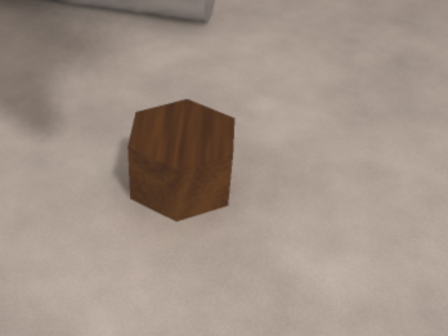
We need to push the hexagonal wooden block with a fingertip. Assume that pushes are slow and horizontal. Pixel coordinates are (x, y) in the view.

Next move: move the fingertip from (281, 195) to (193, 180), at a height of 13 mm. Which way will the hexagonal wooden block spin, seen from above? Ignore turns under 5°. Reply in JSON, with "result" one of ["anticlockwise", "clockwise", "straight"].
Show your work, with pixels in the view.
In the view, it goes mostly left.
The center of mass is at (182, 158).
The push's line passes below the center of mass.
Pushing left, below the center of mass, turns it clockwise.
Answer: {"result": "clockwise"}
